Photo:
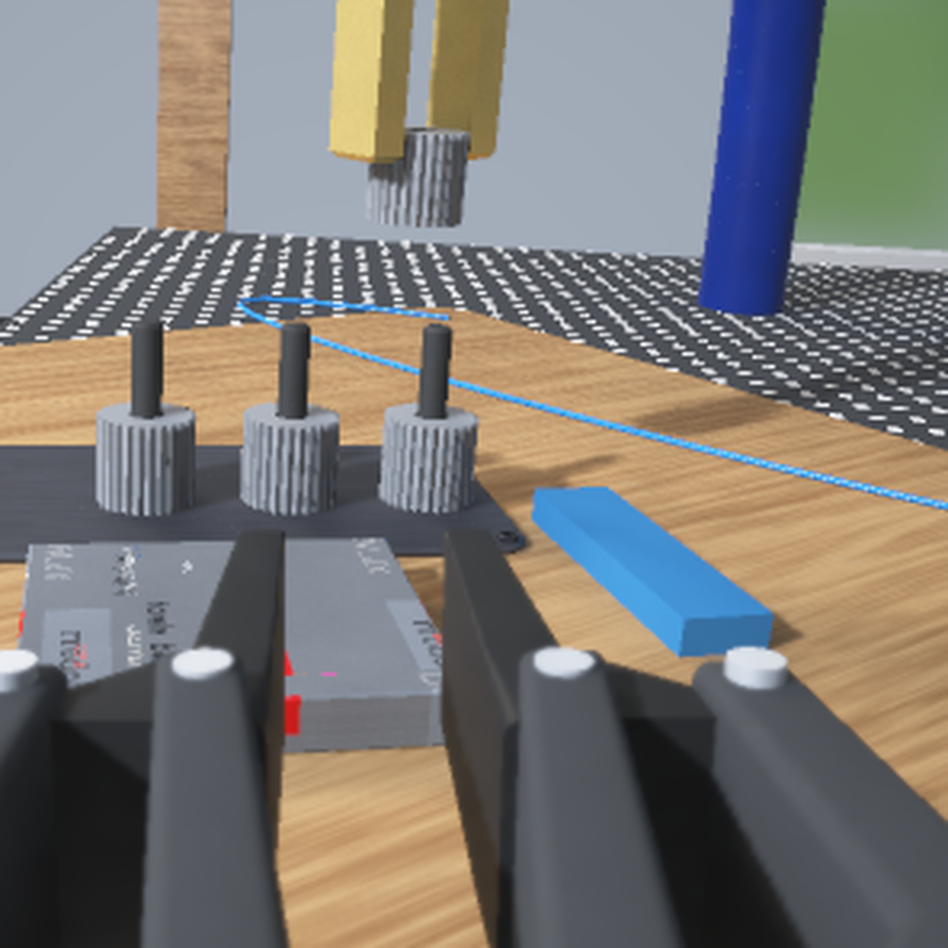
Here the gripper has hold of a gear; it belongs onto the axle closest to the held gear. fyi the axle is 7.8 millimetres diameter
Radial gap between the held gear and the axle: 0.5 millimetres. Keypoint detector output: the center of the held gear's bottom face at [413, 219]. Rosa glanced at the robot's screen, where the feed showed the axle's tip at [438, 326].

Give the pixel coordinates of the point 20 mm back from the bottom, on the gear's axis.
[419, 142]
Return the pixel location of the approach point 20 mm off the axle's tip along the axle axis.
[444, 249]
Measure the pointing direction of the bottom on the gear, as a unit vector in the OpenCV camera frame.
[-0.06, 0.95, 0.31]
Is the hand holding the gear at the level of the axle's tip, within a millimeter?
no
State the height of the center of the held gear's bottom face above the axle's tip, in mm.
26.0 mm
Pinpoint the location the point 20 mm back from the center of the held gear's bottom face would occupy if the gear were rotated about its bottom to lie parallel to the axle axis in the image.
[419, 141]
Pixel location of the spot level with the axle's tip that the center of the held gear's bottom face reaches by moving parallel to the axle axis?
[406, 317]
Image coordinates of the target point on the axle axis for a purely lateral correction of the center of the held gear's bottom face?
[446, 226]
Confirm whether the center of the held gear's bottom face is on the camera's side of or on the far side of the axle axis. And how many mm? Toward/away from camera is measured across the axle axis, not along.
Unclear from this view: probably between 2.0 mm to the camera's side and 15.0 mm to the far side. A closer look or another angle would help.
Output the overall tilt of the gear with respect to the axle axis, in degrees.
1.3°
